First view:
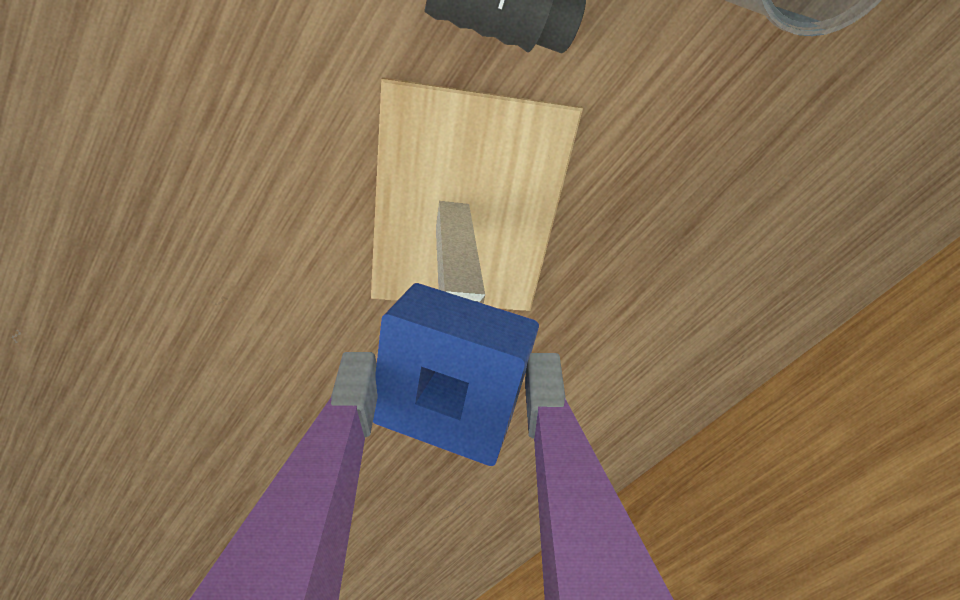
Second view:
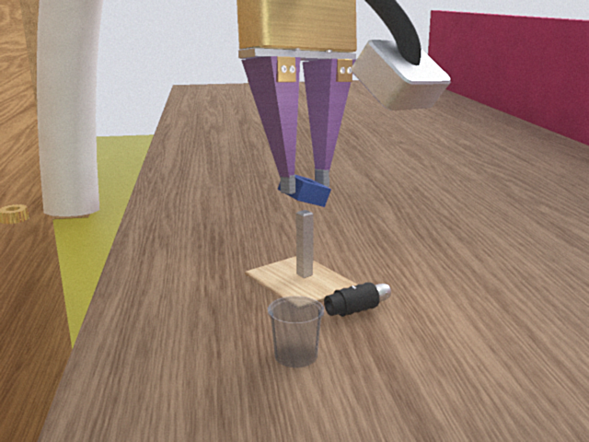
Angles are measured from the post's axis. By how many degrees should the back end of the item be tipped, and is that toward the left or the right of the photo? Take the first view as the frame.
21°, toward the right.
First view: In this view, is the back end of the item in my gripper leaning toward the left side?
Yes
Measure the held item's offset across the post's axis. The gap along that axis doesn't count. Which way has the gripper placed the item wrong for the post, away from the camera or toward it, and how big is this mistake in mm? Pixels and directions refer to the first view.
Away from the camera, 4.4 mm.
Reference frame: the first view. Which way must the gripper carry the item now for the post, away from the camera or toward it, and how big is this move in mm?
Toward the camera, 4.4 mm.
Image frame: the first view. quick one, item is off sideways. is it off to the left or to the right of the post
to the left
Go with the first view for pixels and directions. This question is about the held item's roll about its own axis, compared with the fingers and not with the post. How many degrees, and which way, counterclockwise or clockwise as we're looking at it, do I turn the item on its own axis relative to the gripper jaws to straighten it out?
11 degrees counterclockwise
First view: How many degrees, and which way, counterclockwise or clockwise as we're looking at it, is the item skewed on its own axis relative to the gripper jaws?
11 degrees clockwise
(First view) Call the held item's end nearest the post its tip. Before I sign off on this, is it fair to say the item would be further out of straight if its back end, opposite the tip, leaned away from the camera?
No
